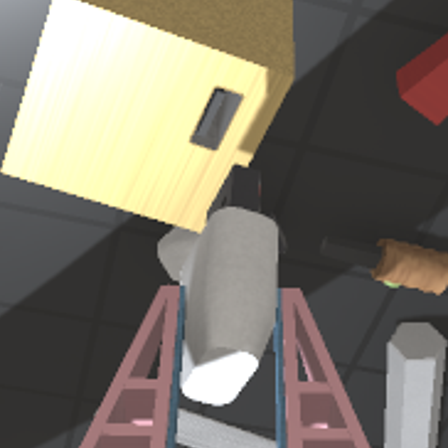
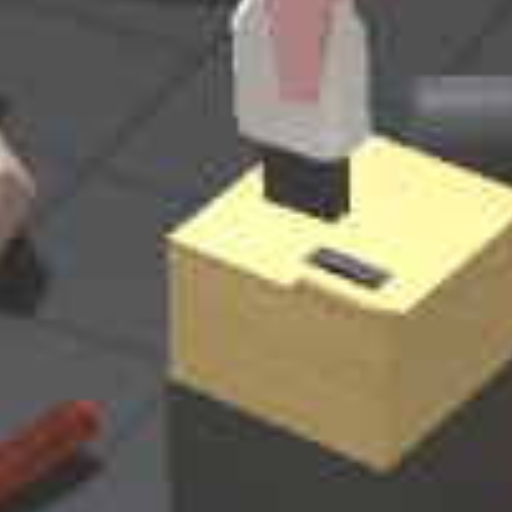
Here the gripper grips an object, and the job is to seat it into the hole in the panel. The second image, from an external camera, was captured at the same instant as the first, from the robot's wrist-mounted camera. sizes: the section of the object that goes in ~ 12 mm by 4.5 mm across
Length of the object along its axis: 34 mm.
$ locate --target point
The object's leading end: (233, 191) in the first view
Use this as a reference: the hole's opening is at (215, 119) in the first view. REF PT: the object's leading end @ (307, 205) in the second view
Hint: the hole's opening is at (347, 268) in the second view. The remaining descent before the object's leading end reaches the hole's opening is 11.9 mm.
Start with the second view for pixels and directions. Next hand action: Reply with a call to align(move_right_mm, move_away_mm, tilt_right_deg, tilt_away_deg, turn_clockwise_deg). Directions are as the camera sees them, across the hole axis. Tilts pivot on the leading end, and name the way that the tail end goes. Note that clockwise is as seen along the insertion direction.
align(5.7, 2.0, 2, -2, 0)
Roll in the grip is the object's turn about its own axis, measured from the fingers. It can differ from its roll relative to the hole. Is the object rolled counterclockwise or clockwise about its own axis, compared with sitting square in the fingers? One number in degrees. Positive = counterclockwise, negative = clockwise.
-20.9
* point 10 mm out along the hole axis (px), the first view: (212, 158)
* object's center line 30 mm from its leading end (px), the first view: (221, 348)
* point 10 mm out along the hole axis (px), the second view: (348, 209)
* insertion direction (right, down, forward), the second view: [0.03, 0.83, 0.55]
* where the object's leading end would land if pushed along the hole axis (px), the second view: (307, 276)
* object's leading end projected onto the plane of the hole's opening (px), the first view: (235, 144)
